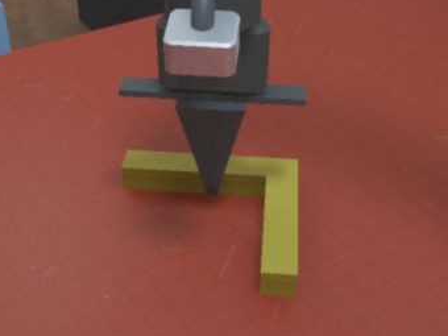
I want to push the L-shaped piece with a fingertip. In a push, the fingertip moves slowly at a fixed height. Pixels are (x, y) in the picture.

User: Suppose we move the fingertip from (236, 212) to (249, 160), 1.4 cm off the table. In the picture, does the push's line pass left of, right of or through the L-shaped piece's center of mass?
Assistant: Through it

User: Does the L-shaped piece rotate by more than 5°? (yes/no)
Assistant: no
